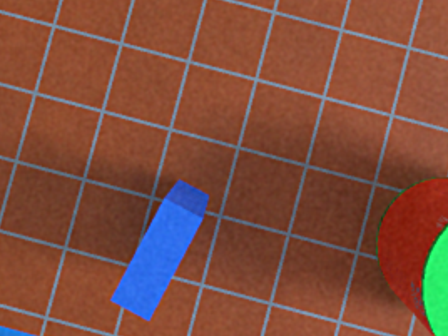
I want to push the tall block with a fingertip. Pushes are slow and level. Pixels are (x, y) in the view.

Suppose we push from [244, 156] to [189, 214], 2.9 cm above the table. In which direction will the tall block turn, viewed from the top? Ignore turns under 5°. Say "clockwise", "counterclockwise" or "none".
none
